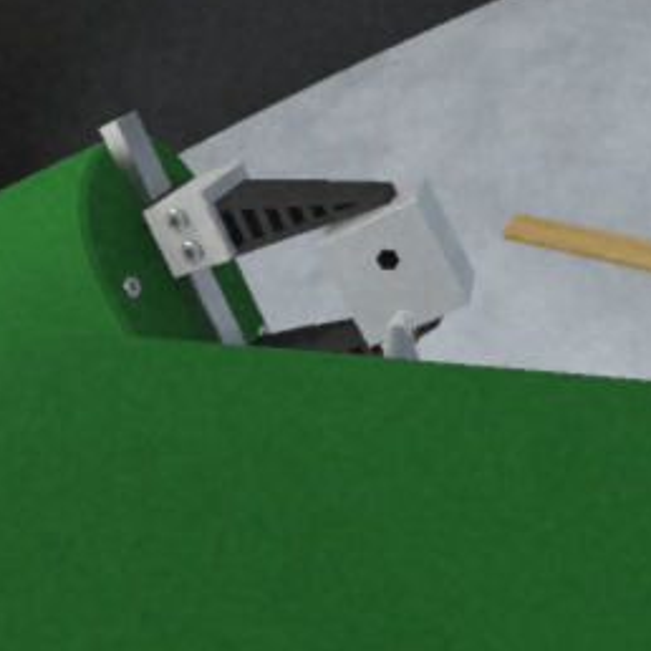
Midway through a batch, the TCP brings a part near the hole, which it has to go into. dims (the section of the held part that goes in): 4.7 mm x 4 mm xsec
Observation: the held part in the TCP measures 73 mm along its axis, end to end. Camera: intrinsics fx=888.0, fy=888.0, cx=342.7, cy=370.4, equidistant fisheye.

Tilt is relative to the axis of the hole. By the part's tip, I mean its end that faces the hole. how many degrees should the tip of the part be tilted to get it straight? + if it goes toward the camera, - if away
+9°
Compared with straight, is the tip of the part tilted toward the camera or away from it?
The tip is tilted 9° away from the camera.
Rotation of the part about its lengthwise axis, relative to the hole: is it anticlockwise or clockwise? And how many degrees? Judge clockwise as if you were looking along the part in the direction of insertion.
Can't tell exactly from this view: probably between 23 degrees clockwise and 5 degrees anticlockwise. A closer look or another angle would help.
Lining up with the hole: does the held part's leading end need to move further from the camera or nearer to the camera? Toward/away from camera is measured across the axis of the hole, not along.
Nearer
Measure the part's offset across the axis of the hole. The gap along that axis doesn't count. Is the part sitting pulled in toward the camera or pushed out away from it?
Pushed out away from the camera, 6.6 mm.
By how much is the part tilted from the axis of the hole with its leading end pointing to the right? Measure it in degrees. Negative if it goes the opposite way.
-2
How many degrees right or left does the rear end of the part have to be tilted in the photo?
2° left.
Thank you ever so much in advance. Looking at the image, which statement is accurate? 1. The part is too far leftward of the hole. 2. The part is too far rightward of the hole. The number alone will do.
2
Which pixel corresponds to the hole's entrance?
[388, 259]
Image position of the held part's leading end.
[404, 318]
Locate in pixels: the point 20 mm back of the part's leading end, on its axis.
[402, 348]
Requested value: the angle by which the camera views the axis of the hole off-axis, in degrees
21 degrees
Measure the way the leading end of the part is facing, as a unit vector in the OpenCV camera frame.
[0.09, -0.32, 0.94]
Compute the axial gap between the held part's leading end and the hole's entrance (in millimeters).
10.5 mm
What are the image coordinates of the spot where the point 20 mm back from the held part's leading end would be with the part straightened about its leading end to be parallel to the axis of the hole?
[391, 362]
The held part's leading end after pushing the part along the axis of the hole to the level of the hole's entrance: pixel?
[410, 299]
